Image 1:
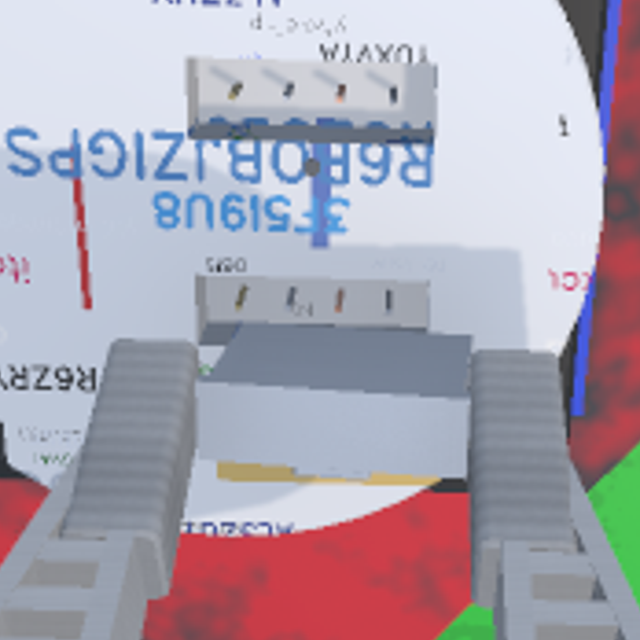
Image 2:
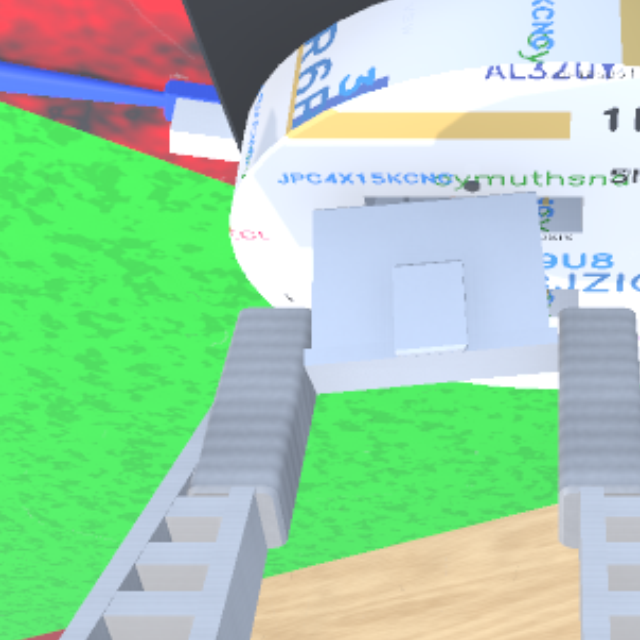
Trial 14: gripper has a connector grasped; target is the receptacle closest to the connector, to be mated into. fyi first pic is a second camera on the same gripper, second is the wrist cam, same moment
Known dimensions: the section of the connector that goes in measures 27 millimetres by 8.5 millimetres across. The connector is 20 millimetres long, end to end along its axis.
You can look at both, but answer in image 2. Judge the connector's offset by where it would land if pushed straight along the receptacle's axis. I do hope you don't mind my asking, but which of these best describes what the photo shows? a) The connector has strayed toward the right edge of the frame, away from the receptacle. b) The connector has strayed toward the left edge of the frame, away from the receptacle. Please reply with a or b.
b
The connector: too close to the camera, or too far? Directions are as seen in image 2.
Too close
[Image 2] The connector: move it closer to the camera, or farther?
Farther
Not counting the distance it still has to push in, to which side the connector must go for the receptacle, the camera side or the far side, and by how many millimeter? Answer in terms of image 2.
To the far side, 4 mm.
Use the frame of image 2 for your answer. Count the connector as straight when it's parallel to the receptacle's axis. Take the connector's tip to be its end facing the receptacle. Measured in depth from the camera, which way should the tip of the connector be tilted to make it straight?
Away from the camera
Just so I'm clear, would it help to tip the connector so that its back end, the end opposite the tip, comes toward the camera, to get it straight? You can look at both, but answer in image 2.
Yes
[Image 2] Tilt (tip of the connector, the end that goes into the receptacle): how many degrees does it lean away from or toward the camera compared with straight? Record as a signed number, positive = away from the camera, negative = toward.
-1.9°
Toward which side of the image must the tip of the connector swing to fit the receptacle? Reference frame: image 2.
Right
